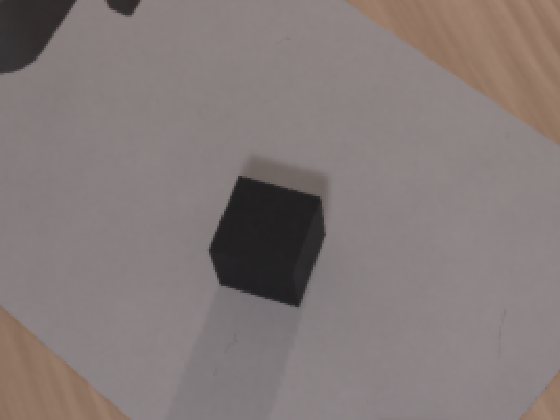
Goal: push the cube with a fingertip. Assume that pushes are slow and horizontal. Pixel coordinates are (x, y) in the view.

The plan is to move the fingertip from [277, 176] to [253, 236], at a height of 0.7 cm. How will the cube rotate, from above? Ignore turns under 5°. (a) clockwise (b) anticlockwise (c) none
b
